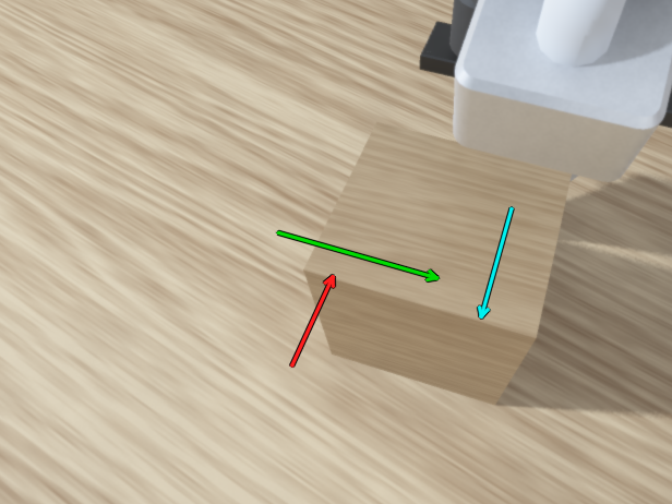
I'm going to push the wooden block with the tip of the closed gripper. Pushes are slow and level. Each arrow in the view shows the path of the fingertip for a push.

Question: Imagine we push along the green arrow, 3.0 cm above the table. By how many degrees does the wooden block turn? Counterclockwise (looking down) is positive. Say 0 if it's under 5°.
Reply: 0
